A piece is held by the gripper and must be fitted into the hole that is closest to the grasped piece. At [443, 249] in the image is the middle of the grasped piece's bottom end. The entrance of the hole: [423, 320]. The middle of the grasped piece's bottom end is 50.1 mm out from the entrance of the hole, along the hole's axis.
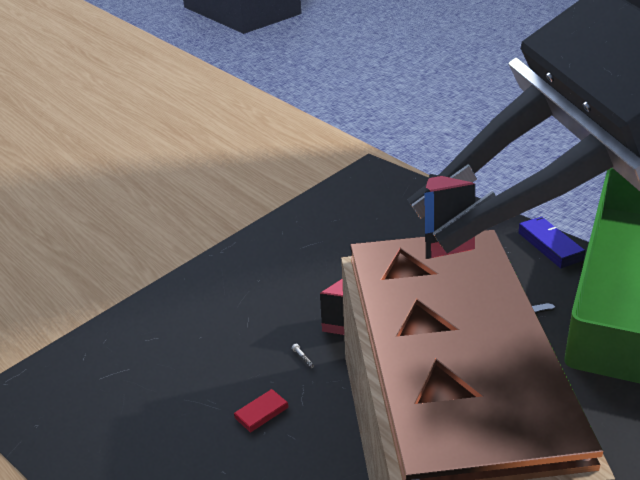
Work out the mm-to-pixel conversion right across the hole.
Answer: 1.8

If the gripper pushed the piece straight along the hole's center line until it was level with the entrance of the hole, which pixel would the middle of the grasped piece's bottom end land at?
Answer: [440, 321]

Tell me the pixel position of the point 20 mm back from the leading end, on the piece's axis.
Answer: [443, 214]

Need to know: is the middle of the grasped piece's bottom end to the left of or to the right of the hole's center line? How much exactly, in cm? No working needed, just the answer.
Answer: 0.9 cm right

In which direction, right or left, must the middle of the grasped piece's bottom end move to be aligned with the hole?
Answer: left

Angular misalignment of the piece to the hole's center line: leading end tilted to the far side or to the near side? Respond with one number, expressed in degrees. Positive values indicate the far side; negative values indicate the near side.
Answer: -12

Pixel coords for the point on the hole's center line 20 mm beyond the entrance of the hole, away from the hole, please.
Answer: [424, 293]

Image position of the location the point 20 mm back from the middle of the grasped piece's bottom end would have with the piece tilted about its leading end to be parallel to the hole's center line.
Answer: [444, 218]

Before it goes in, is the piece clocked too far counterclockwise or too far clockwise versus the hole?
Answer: counterclockwise

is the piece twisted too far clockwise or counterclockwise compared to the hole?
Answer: counterclockwise

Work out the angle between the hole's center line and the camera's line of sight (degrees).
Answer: 49
